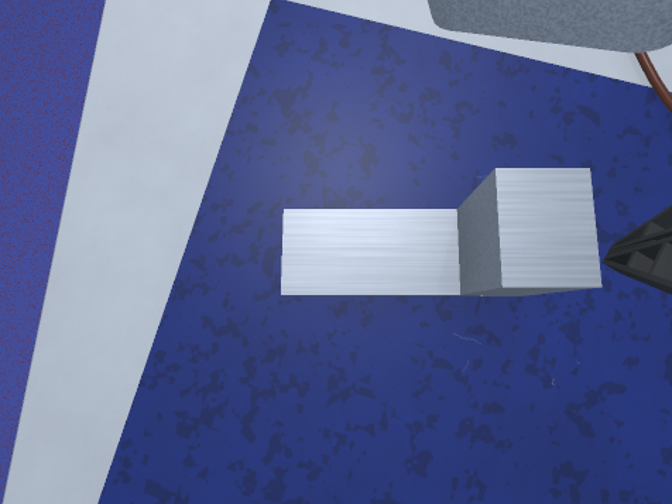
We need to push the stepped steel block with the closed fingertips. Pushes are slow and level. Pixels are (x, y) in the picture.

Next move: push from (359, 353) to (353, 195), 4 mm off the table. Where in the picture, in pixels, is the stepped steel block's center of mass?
(467, 246)

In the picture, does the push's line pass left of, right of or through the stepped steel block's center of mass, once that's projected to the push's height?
Left of it

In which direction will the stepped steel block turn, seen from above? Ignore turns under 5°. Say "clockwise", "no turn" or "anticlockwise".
clockwise
